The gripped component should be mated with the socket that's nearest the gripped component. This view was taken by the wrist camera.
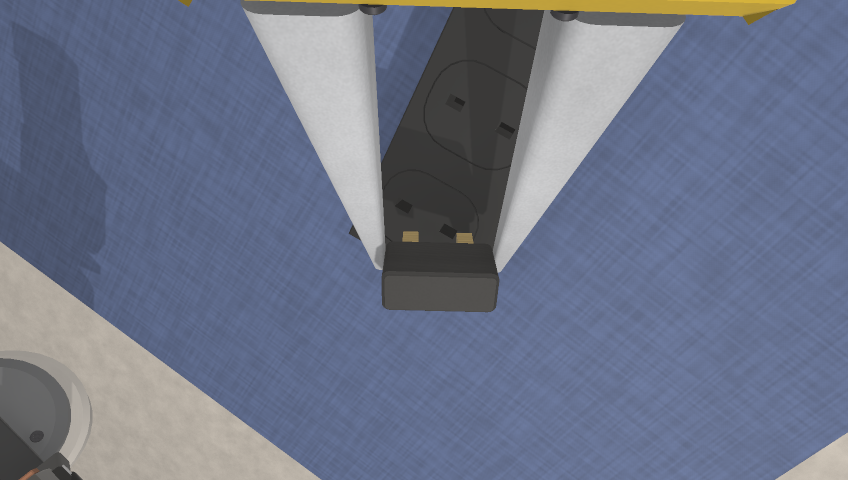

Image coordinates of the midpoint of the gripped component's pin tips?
[437, 235]
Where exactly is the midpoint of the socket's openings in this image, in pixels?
[425, 218]
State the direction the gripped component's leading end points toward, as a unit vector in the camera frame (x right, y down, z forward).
[0.00, -0.48, 0.88]
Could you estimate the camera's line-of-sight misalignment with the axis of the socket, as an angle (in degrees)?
21.4
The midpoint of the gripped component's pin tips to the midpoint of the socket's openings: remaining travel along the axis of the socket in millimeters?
6 mm
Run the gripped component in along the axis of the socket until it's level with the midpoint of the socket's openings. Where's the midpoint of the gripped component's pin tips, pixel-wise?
[440, 231]
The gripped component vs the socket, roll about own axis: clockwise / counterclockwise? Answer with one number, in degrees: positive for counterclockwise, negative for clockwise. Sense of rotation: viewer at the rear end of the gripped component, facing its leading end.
+23.9
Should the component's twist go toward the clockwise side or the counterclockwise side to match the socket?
clockwise
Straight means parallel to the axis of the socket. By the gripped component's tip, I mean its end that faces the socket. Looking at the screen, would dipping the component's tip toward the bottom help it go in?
Yes
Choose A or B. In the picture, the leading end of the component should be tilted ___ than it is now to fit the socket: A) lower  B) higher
A
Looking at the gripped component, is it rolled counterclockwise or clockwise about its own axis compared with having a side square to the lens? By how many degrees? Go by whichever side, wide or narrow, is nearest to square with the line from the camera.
4.7° clockwise
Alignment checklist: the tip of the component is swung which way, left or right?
left
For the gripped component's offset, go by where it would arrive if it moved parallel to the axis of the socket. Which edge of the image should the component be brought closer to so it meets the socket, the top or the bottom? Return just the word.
top
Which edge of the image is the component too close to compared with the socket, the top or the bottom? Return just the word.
bottom
